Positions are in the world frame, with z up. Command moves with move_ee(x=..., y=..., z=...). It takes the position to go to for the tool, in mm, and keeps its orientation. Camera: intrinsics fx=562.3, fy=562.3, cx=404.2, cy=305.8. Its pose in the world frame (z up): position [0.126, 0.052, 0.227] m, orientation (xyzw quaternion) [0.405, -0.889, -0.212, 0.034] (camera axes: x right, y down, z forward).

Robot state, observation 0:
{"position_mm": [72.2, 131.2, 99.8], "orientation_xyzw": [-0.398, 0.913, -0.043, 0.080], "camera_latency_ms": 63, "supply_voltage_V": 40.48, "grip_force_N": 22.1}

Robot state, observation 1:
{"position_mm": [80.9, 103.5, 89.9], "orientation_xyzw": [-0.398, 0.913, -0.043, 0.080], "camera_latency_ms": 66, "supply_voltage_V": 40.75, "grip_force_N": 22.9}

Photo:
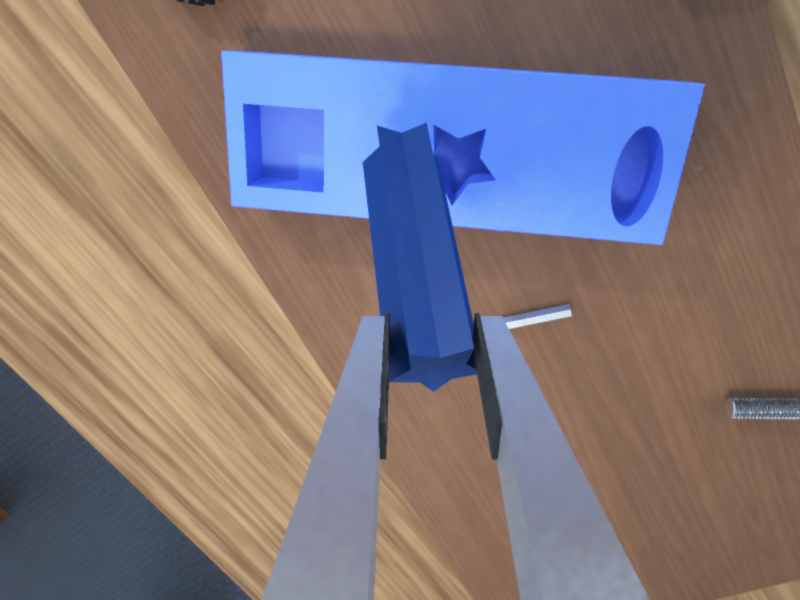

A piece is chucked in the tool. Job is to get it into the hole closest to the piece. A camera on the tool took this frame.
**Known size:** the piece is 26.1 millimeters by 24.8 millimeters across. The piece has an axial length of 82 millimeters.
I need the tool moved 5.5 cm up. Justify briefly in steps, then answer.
Now at [80.9, 103.5, 89.9]
Move by [0.0, 0.0, 55.0]
x: 80.9 + 0.0 = 80.9
y: 103.5 + 0.0 = 103.5
z: 89.9 + 55.0 = 144.9
=> move_ee(x=80.9, y=103.5, z=144.9)
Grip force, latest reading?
22.9 N
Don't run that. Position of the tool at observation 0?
[72.2, 131.2, 99.8]
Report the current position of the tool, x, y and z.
[80.9, 103.5, 89.9]
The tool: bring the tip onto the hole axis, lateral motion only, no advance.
move_ee(x=62.1, y=96.3, z=89.9)
